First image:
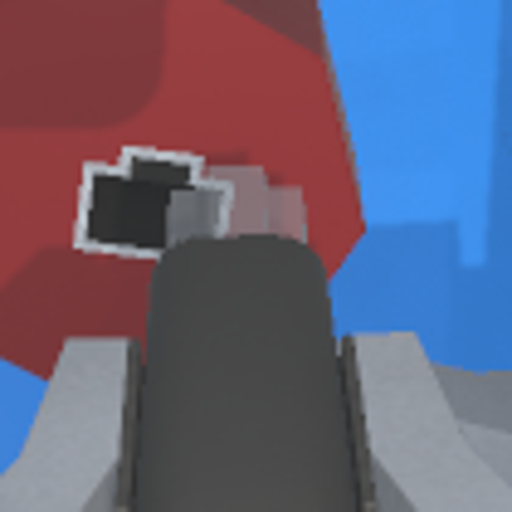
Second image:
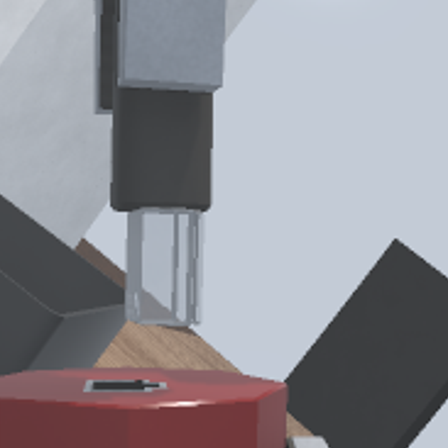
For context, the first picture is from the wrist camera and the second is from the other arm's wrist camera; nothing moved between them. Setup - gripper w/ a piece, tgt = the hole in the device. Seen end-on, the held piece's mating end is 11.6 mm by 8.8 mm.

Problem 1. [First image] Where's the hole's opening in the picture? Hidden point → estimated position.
(153, 215)
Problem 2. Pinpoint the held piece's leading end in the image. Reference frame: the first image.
(236, 221)
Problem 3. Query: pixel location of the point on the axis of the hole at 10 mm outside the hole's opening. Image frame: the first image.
(148, 265)
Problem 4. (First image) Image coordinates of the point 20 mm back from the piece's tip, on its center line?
(239, 329)
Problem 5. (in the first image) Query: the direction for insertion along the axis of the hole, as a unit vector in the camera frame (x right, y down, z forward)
[0.02, -0.43, 0.90]
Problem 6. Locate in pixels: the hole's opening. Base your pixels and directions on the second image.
(118, 385)
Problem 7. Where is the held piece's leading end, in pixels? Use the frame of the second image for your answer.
(156, 322)
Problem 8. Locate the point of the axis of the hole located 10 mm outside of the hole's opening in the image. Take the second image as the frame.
(117, 315)
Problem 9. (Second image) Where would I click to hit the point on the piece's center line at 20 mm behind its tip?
(160, 173)
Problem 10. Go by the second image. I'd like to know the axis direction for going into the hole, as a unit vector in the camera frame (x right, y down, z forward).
[0.00, 0.99, 0.11]
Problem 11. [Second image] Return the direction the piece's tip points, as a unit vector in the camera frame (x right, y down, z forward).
[-0.02, 0.99, 0.12]
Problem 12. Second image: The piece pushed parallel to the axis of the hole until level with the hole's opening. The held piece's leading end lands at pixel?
(156, 391)
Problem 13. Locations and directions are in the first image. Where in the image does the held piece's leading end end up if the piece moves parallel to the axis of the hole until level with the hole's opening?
(236, 177)
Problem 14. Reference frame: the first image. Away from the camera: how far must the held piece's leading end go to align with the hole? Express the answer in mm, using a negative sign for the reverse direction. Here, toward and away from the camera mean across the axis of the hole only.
4.5
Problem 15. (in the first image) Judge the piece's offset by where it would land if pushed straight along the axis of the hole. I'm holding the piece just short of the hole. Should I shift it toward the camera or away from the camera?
I should shift it away from the camera.
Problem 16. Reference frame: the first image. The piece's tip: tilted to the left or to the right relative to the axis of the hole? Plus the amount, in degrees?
Left, 1 deg
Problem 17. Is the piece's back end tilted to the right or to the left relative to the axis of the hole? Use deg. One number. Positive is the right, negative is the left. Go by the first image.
1
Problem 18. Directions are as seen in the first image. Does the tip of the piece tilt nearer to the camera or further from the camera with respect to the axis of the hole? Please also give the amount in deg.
Further, 1 deg
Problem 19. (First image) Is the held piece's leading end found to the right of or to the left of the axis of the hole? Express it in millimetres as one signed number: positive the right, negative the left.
7.7
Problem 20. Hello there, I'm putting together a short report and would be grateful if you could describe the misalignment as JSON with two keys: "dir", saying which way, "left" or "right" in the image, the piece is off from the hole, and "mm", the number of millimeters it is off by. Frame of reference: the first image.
{"dir": "right", "mm": 7.7}
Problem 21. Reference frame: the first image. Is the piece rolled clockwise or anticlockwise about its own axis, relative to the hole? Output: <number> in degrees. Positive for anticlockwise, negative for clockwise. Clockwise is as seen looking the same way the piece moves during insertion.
10
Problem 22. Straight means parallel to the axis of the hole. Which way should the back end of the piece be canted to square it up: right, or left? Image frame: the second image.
It should be canted left.
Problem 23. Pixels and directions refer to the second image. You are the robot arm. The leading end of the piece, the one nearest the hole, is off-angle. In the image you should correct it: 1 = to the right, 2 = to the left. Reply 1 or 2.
1
